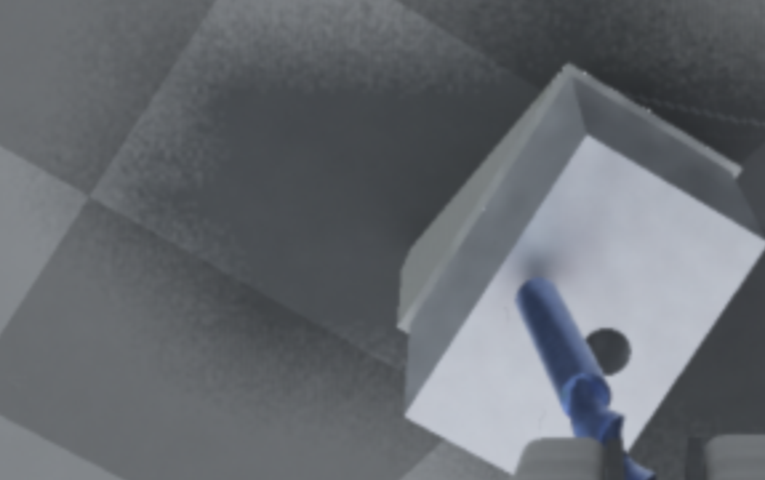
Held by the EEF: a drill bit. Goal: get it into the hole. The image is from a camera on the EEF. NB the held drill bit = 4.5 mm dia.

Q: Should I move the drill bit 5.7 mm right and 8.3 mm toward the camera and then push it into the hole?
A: No. That move goes the wrong way. Tilt the drill bit's rear end 6.8° left, pivoting on its leading end. Move the drill bit 5.7 mm right and 8.3 mm away from the camera. Then push it straight in.
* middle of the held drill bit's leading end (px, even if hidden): [536, 297]
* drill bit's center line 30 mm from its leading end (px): [597, 421]
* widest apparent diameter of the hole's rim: 52 px
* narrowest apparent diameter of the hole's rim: 48 px
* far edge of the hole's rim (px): [609, 376]
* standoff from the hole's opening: 3.2 mm
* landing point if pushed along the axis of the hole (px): [535, 286]
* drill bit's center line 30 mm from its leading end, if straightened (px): [553, 425]
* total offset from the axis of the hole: 10.1 mm
